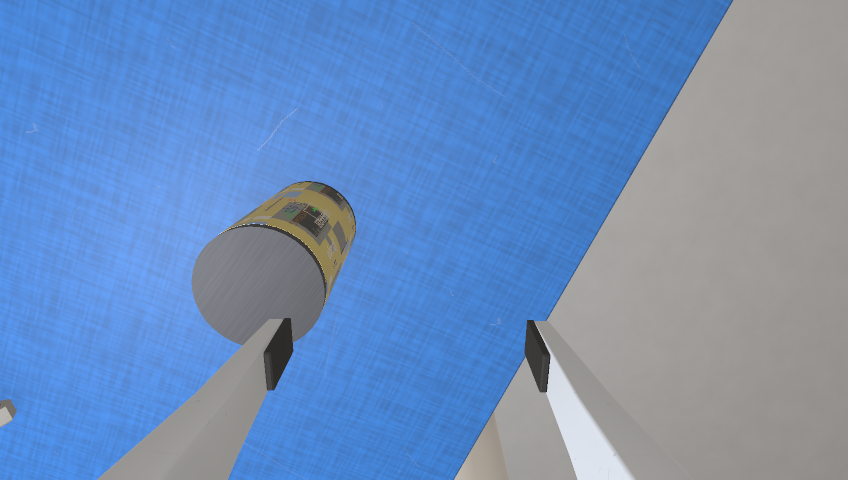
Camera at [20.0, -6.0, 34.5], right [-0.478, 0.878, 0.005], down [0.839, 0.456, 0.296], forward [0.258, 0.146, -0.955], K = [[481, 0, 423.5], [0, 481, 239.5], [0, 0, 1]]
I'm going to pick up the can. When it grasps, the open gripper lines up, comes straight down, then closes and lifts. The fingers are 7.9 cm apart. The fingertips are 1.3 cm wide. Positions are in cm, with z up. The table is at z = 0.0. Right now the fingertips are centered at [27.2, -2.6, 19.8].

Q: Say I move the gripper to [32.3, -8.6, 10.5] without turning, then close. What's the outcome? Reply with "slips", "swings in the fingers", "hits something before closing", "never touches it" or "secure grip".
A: secure grip
